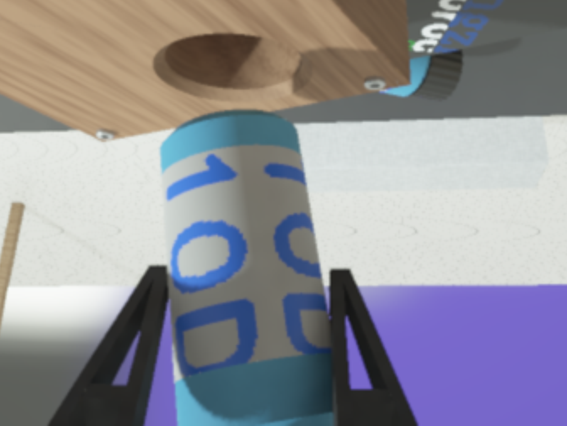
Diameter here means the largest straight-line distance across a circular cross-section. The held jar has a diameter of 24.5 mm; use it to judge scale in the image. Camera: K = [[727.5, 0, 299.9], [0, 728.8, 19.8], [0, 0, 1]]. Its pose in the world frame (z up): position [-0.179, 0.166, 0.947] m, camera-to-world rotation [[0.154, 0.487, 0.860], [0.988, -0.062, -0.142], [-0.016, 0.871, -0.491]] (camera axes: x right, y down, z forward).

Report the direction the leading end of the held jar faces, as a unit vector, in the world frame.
[-0.02, -0.17, -0.98]
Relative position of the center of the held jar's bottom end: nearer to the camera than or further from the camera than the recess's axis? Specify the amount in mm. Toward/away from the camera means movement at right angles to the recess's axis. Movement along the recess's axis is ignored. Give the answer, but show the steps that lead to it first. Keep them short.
Leading end at [228, 132], recess at [233, 70]
Gap along the axis ≈ 13.0 mm
Pushed straight in, it lands at [233, 66]
Its miss has a component of 4.0 px nearer to the camera
Scale that way ≈ 2.29 px/mm
Offset = 4.0 / 2.29 = 1.7 mm
Answer: 1.7 mm nearer
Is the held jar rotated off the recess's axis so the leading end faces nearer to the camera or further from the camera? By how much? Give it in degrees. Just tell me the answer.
1 degree further
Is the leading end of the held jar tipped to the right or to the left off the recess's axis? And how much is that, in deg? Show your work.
Leading end at [228, 132]
30 mm back along its center line: [249, 310]
If it were straight, that would be at [216, 312]
The difference has a component of 32.7 px to the right
At about 6.35 px/mm, that's 32.7 / 6.35 = 5.1 mm
Its rear end leans asin(5.1 / 30) = 10° that way, so its leading end points to the left
Answer: 10 degrees left
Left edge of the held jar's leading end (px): [170, 139]
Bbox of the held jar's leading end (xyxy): [170, 108, 284, 153]
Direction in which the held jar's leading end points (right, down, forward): [-0.16, -0.86, 0.49]
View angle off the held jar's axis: 69 degrees
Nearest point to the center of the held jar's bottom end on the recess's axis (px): [228, 136]
